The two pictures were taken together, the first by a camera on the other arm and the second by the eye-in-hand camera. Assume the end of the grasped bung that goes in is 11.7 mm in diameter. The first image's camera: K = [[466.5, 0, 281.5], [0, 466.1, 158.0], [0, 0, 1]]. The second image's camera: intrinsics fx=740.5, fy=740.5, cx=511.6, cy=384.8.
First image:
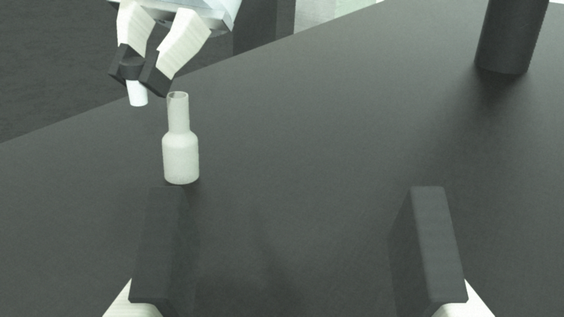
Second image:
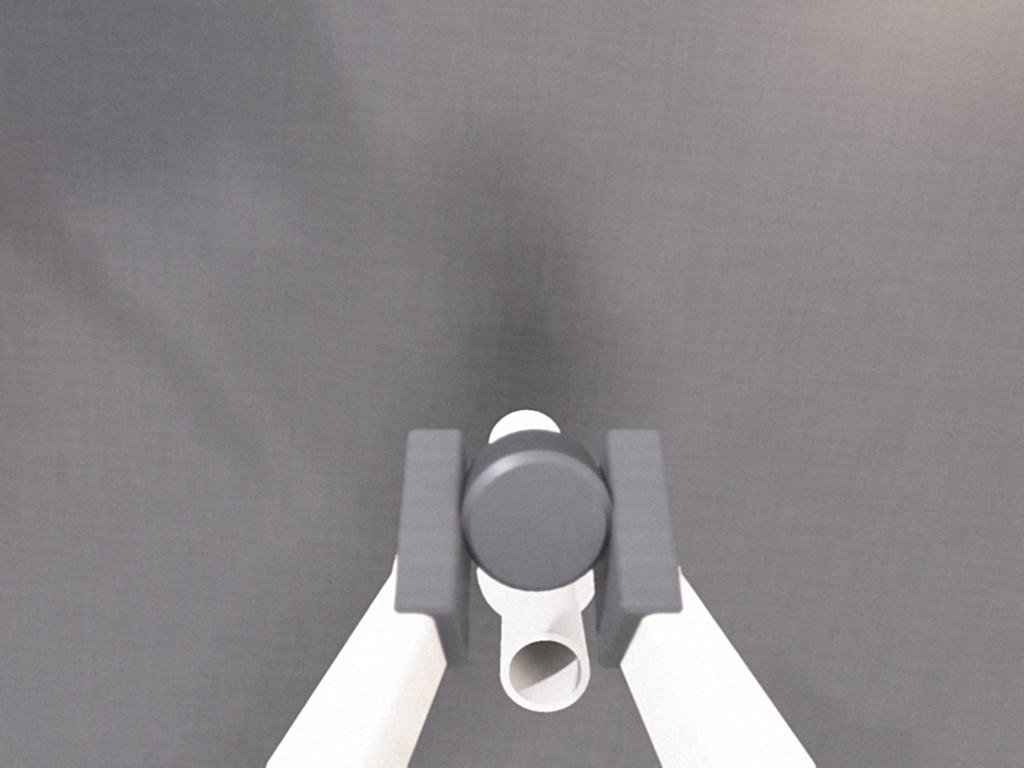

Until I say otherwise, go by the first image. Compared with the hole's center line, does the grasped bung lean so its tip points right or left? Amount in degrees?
right, 1°
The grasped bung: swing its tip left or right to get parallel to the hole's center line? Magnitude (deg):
left, 1°
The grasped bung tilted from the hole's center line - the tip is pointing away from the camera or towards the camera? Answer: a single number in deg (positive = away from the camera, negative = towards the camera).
-1
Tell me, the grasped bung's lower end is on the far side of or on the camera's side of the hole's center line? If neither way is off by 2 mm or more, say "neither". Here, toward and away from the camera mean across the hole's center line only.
camera's side
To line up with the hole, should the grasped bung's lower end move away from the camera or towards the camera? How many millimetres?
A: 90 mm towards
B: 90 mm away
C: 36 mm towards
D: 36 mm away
D
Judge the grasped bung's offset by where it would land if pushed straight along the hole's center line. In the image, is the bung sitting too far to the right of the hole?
No
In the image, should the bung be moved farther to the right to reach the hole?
Yes
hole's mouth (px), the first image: (177, 95)
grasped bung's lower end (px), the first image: (139, 102)
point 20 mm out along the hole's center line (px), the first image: (175, 67)
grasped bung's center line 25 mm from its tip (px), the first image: (134, 63)
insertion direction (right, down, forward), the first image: [-0.06, 0.87, 0.49]
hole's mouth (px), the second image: (545, 672)
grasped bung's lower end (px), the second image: (526, 446)
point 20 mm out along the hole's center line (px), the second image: (550, 759)
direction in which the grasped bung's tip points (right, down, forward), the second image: [-0.03, -0.24, 0.97]
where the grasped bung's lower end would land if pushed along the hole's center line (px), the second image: (525, 425)
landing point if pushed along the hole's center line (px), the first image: (140, 118)
